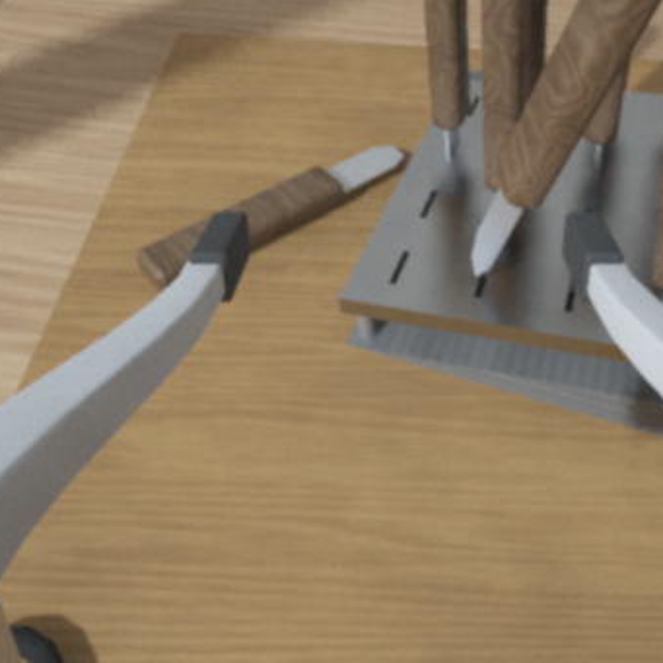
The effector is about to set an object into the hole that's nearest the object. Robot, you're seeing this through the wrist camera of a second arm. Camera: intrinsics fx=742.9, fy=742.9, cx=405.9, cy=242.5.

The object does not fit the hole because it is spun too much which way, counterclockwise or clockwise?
counterclockwise
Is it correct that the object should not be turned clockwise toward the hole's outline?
No
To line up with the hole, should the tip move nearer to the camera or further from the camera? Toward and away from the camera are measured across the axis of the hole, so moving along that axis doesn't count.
nearer
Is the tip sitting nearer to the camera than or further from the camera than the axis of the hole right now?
further
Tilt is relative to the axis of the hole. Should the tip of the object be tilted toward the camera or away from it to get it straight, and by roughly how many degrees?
Toward the camera, 6.8°
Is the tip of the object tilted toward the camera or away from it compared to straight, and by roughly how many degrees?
Away from the camera, 6.8°
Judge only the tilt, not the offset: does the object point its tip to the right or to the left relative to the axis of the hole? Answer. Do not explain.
left
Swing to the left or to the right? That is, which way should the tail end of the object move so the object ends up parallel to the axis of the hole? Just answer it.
left
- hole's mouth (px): [482, 279]
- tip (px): [474, 266]
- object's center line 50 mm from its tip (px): [536, 152]
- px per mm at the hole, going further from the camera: 2.2
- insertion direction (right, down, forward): [0.08, 0.76, 0.65]
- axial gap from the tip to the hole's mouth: 2.5 mm
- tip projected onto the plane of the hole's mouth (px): [474, 271]
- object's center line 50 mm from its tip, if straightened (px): [470, 132]
